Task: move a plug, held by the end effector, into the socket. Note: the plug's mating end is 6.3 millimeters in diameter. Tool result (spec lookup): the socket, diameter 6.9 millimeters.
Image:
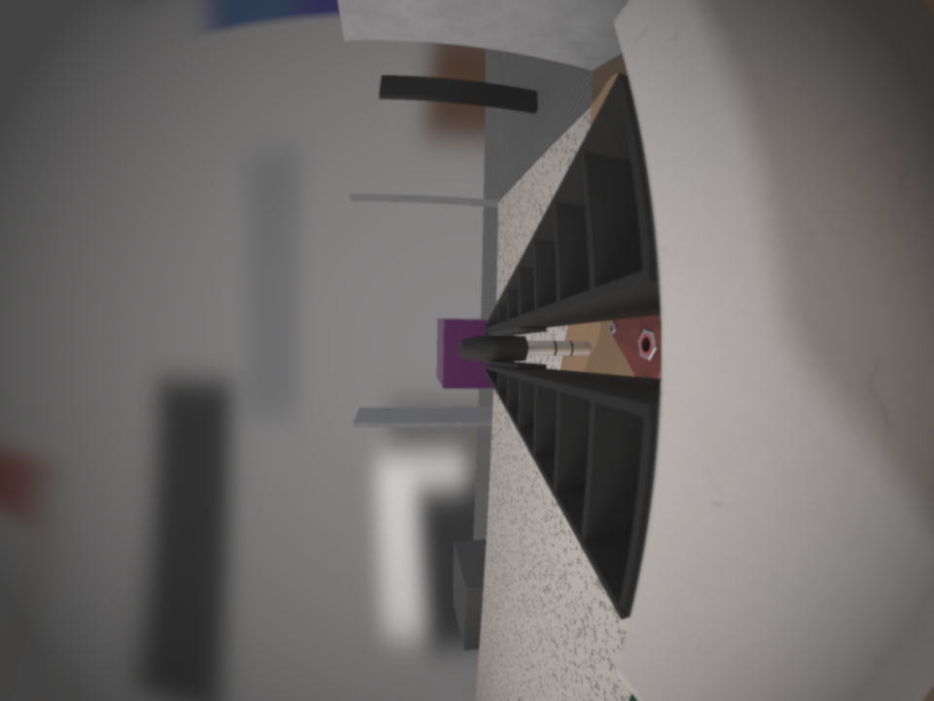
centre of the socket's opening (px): [646, 344]
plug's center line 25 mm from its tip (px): [535, 348]
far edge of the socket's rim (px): [641, 344]
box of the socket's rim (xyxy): [641, 336, 650, 352]
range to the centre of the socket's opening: 17.5 cm
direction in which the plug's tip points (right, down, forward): [0.99, 0.00, 0.13]
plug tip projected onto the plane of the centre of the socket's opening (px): [634, 348]
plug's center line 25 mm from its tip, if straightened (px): [536, 347]
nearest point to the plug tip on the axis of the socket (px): [599, 343]

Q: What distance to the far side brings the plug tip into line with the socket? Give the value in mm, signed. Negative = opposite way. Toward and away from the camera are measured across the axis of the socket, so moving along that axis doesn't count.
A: -9.1

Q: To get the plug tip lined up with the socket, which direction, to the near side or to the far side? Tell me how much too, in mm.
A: 9.1 mm to the near side

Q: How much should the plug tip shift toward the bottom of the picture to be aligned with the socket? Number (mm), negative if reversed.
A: -2.0

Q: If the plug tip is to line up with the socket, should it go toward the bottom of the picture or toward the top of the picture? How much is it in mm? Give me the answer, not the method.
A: 2.0 mm up

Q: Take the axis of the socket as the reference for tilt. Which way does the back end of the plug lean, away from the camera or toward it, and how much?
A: Away from the camera, 3 degrees.

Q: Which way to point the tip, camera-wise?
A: Away from the camera.

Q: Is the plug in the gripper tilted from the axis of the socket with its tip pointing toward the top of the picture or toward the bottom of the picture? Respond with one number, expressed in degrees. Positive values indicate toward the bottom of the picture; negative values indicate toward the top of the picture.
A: -1

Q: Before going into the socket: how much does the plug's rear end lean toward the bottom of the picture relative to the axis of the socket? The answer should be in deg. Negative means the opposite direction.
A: 1
